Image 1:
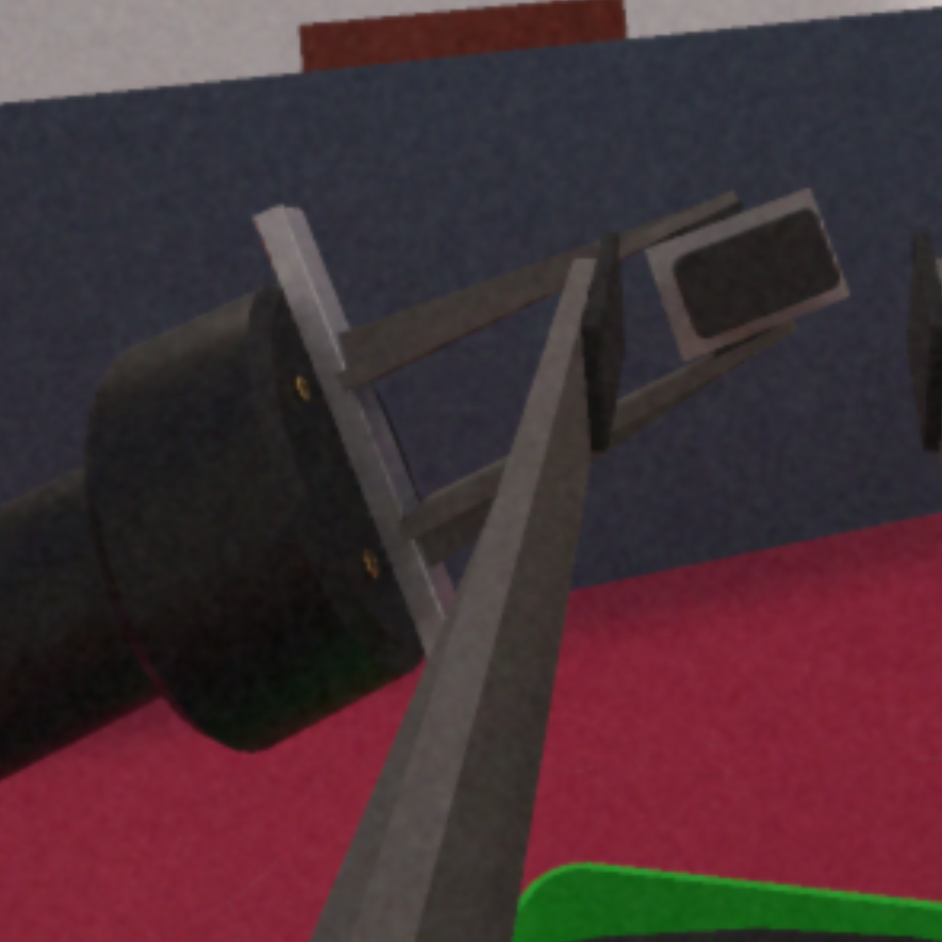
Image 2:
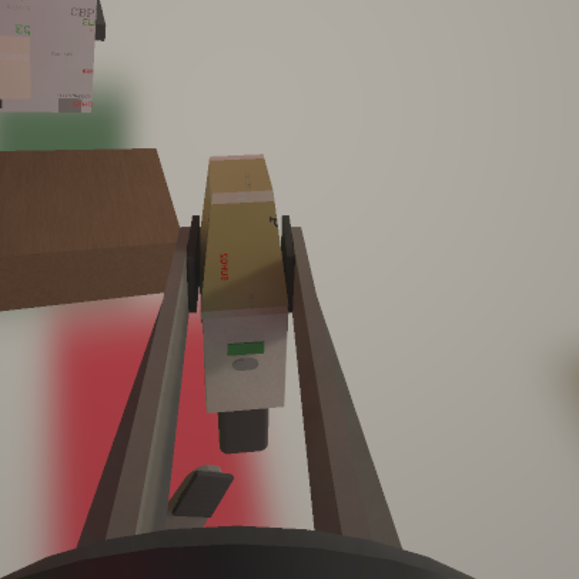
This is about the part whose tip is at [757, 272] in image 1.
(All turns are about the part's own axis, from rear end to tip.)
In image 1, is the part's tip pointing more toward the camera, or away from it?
toward
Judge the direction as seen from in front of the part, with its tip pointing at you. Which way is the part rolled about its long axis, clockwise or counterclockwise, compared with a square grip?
clockwise
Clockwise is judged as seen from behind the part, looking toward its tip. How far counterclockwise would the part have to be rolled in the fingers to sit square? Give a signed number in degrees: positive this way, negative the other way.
-5
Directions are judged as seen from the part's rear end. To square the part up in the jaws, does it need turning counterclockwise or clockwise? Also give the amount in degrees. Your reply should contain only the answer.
clockwise, 5°
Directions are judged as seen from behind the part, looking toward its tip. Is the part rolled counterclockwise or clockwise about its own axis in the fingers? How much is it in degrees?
counterclockwise, 5°
